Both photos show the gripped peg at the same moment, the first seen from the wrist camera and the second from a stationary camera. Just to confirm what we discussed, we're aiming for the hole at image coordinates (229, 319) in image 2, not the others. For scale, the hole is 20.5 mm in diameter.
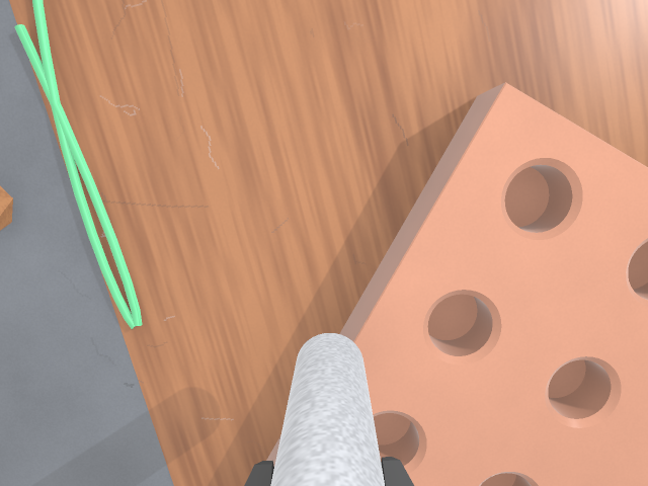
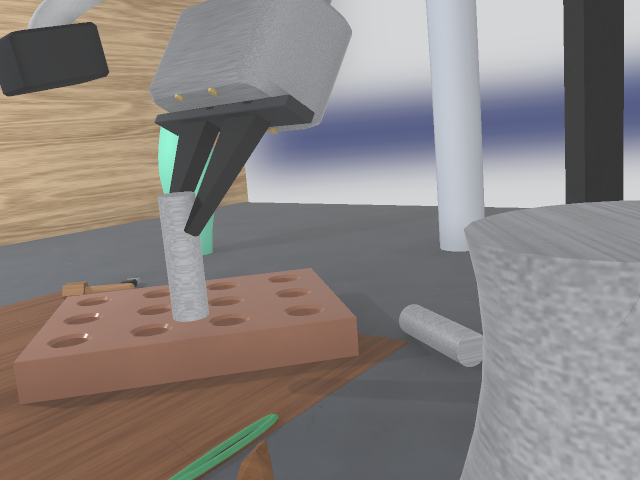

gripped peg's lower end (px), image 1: [329, 365]
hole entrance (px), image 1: [389, 445]
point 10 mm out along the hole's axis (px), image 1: [394, 465]
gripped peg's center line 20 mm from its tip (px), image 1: [329, 400]
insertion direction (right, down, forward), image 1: [-0.01, -0.16, 0.99]
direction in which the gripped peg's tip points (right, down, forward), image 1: [0.02, -0.13, 0.99]
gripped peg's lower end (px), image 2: [191, 315]
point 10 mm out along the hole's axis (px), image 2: [227, 303]
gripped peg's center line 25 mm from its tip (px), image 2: [185, 270]
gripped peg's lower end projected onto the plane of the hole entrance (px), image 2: [194, 341]
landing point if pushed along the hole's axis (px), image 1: [328, 345]

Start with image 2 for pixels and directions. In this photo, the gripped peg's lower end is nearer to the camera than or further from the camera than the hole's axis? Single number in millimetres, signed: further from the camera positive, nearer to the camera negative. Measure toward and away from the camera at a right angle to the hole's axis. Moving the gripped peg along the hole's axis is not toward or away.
-33.6

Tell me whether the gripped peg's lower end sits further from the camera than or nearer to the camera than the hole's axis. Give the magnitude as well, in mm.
33.6 mm nearer

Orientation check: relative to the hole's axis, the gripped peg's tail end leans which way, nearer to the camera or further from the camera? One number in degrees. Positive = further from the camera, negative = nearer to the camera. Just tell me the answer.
-2
